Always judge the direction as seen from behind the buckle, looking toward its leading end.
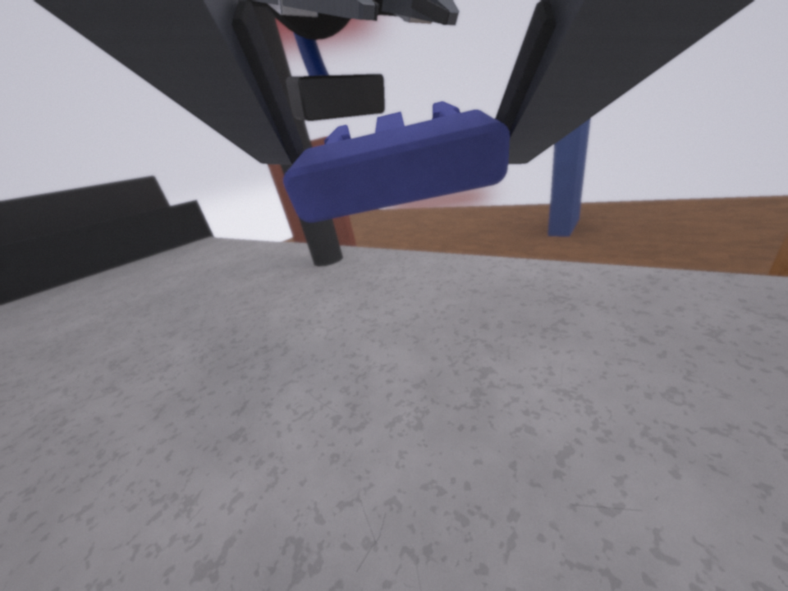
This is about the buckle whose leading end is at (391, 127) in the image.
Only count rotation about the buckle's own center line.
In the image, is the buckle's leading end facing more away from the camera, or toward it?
Away
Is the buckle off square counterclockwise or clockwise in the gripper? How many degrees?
12 deg counterclockwise
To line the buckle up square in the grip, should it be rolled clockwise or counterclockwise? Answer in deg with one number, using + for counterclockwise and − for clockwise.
-12
